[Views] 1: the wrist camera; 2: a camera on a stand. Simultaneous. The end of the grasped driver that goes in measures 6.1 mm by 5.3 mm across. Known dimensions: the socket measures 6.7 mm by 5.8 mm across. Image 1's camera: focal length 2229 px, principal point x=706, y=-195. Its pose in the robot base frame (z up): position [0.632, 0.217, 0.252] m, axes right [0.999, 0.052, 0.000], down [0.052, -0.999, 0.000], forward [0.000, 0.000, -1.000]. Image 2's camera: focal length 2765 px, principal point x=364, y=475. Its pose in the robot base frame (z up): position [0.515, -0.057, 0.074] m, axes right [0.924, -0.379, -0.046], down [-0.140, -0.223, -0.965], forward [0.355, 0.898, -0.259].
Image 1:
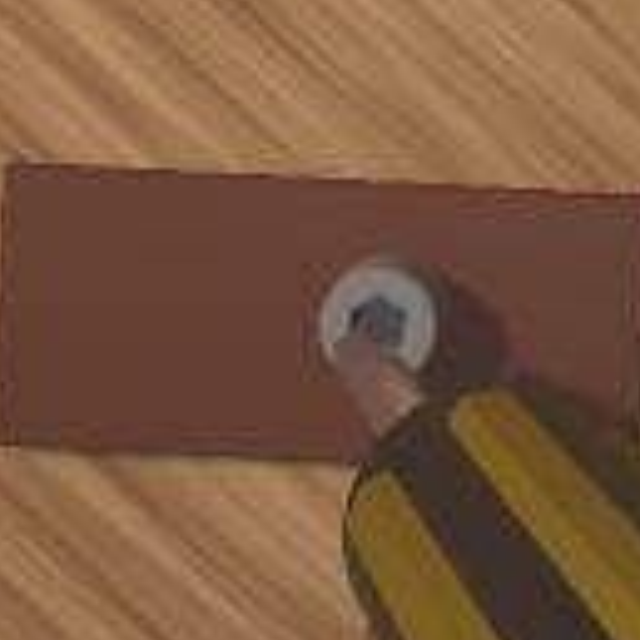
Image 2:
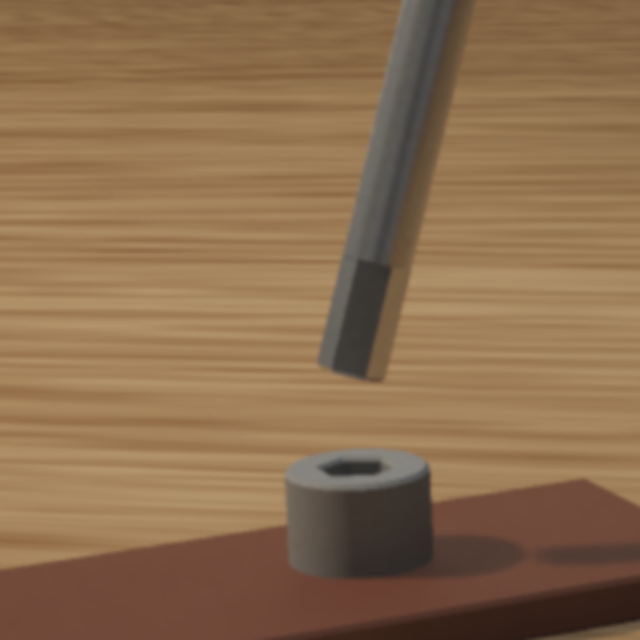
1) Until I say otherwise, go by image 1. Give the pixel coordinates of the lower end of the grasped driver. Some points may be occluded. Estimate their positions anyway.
x=360, y=352

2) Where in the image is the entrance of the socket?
x=377, y=327

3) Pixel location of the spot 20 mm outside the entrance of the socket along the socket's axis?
x=347, y=375

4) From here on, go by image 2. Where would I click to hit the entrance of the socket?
x=357, y=466

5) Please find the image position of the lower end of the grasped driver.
x=349, y=375

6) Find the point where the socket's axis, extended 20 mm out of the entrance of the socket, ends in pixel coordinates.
x=346, y=239

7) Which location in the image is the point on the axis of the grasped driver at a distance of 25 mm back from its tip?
x=418, y=89

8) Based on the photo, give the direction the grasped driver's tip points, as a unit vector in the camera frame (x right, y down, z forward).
[-0.23, 0.97, 0.12]

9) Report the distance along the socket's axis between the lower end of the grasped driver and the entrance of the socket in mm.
8.3 mm

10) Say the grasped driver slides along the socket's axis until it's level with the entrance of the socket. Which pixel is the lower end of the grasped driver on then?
x=354, y=468

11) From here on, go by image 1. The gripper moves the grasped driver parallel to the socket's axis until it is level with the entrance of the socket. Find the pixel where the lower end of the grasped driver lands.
x=372, y=333

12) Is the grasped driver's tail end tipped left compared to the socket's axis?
No

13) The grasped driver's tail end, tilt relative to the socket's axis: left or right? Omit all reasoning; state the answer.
Right

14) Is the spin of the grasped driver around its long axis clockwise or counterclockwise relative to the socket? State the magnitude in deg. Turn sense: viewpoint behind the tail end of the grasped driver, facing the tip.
Counterclockwise, 3 degrees

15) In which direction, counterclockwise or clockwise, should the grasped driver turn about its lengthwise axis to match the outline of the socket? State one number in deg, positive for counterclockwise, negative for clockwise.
-3

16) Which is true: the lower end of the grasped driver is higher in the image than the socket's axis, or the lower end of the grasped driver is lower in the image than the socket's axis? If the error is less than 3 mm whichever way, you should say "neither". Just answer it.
neither

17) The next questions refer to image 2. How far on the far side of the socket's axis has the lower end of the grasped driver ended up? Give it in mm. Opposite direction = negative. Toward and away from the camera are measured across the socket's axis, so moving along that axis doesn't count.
-0.8

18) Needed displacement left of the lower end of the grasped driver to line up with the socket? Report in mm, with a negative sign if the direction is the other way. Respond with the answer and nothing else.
-0.2

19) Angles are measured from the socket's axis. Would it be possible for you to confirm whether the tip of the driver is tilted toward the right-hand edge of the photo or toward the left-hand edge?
It is tilted toward the left-hand edge.
